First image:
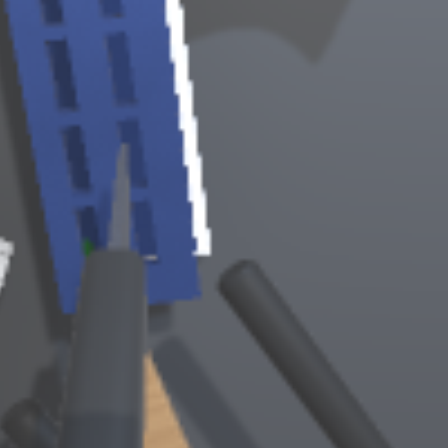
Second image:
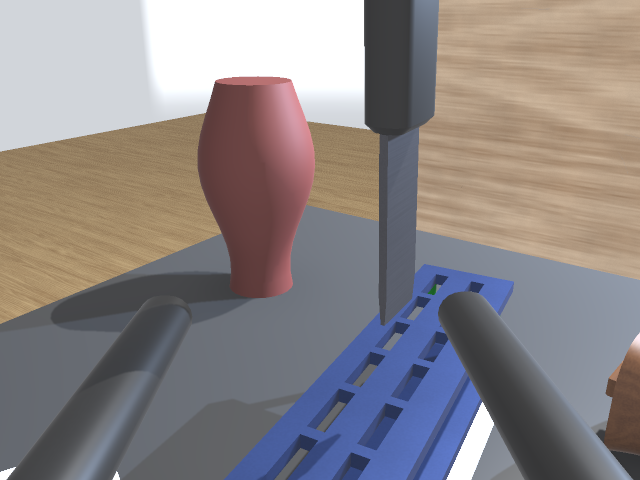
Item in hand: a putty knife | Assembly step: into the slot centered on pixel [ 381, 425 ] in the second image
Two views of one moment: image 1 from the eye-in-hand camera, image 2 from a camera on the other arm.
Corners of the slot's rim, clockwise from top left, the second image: [385, 403], [403, 408], [376, 450], [356, 443]

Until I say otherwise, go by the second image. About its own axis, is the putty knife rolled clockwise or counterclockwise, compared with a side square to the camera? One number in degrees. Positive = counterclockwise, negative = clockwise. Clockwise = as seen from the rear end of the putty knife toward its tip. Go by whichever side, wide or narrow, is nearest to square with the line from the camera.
-26
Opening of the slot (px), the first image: [132, 154]

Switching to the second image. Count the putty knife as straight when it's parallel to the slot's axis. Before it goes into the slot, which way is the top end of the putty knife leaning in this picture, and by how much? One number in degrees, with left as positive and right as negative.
2°

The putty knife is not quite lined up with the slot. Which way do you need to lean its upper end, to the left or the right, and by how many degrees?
To the right, 2°
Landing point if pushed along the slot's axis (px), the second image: [391, 410]

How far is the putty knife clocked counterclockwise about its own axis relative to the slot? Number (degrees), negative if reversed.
-5

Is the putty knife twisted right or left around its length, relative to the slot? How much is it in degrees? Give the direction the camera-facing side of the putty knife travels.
Left, 5 degrees
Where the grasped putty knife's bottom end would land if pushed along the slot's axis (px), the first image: [129, 128]
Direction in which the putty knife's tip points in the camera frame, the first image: [-0.01, -0.39, 0.92]
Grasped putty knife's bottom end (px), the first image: [125, 174]
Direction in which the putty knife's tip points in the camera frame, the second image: [0.03, 0.92, 0.40]

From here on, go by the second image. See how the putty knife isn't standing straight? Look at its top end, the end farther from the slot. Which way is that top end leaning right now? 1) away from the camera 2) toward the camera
2

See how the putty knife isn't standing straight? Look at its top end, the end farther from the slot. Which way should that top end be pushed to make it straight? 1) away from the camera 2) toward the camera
1
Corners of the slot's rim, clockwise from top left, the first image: [117, 120], [138, 118], [148, 187], [127, 189]
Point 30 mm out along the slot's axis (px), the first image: [129, 198]

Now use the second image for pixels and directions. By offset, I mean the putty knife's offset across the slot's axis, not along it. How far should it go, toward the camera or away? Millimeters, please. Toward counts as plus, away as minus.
+7.0 mm

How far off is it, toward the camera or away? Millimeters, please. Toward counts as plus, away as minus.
-7.0 mm
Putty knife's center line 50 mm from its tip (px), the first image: [116, 286]
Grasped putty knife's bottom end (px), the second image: [396, 311]
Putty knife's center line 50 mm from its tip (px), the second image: [400, 129]
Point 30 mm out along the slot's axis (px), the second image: [385, 331]

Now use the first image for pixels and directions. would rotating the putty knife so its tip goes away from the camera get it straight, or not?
yes

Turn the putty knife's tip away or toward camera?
away
